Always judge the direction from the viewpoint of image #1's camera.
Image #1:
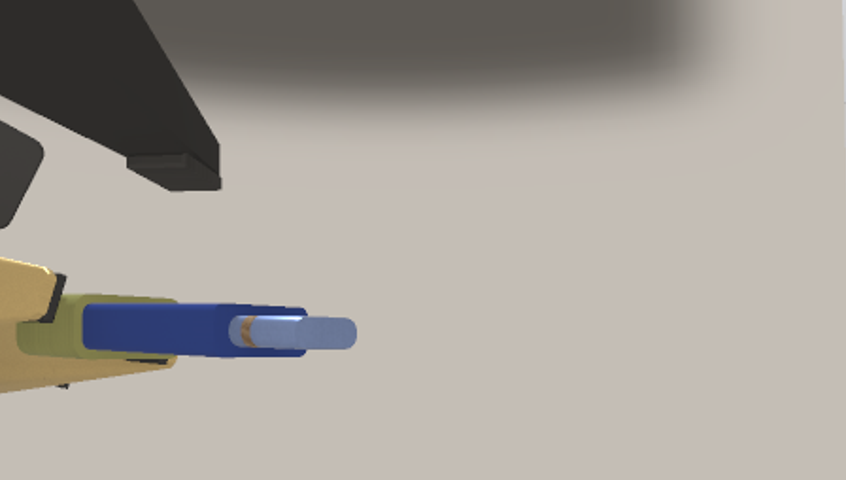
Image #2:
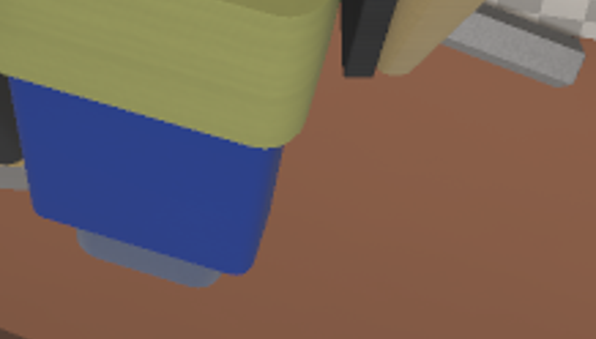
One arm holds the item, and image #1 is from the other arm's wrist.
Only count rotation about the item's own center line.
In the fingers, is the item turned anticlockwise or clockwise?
Anticlockwise
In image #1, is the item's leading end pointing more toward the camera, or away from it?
Toward
